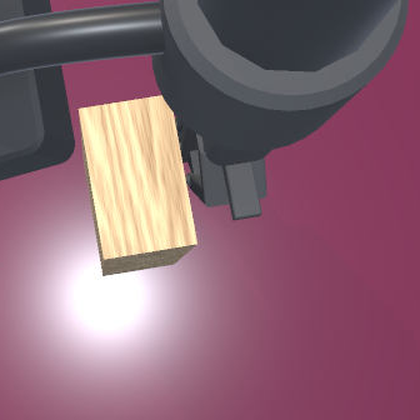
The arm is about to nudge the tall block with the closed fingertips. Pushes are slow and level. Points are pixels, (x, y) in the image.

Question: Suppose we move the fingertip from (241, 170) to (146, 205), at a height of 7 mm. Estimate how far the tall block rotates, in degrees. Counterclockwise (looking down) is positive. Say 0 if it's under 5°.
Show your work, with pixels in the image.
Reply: In the image, it goes mostly left.
The center of mass is at (132, 196). Projected to the push's height, it's at (128, 210).
The push's line passes through the center of mass.
Pushing left, through the center of mass, slides it with almost no turn.
Answer: 0
